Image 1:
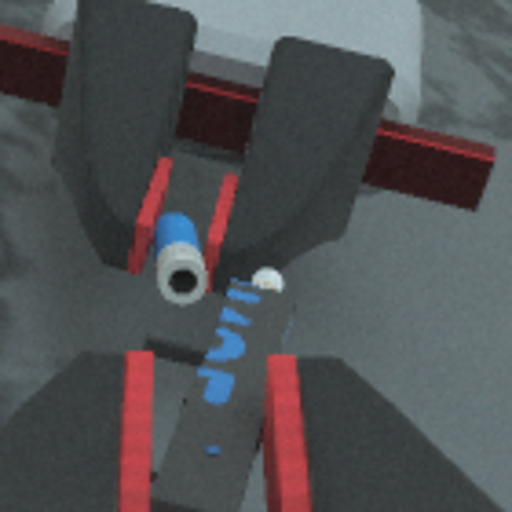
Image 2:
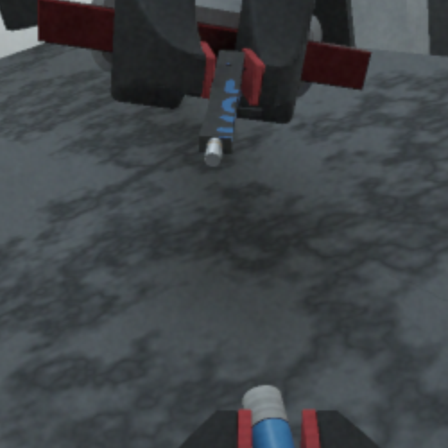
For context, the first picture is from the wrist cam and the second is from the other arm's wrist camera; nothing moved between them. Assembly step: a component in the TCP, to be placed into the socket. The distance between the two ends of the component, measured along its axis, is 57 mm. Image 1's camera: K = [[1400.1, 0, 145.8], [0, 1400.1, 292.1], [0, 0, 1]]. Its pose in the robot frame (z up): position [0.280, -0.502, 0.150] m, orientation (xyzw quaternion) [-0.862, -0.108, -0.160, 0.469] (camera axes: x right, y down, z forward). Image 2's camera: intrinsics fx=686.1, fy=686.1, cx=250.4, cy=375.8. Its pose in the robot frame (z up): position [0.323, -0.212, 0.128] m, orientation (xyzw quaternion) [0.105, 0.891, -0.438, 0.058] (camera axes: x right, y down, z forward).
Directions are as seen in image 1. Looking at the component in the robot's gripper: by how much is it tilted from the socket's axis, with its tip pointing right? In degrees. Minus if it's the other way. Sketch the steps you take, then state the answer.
Tip at (267, 282)
50 mm back along its center line: (200, 488)
If it were straight, that would be at (345, 492)
The difference has a component of 138.3 px left
At about 12.0 px/mm, that's 138.3 / 12.0 = 11.5 mm
Its back end leans asin(11.5 / 50) = 13° that way, so its tip points right
So: +13

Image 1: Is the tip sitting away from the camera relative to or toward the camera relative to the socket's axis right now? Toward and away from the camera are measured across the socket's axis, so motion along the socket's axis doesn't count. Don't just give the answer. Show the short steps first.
Image 1: tip at (267, 282), socket at (183, 281)
Image 2: tip at (212, 159), socket at (261, 398)
Let g be the gap along the axis, d the offset away from image 1's camera, and s the offset to the right in image 1
s ≈ 10.9 mm
In image 1 it looks 2.1 mm out along the axis: 0.36 g + 0.93 d - 0.07 s = 2.1
In image 2 it looks 54.4 mm out along the axis: 0.79 g - 0.49 d + 0.37 s = 54.4
Solving: g = 53.0 mm, d = -17.4 mm
So: Toward

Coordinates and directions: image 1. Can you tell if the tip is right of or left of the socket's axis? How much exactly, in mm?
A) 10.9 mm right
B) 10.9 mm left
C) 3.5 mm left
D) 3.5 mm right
A

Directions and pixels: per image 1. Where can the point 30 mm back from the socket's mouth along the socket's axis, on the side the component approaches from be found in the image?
(199, 358)

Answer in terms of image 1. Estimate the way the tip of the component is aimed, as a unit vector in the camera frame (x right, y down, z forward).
[0.19, -0.35, 0.92]

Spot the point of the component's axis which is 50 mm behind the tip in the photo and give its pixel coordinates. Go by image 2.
(230, 68)

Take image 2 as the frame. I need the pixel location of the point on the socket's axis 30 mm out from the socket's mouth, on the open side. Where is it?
(237, 295)

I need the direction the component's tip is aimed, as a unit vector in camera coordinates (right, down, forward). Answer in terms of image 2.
[-0.06, 0.72, -0.69]

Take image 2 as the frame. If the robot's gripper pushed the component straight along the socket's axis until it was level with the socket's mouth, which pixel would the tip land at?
(254, 325)

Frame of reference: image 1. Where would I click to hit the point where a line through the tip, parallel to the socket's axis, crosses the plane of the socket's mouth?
(222, 160)

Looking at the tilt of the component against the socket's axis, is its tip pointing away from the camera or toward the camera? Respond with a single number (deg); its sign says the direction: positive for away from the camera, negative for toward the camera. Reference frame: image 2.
-5
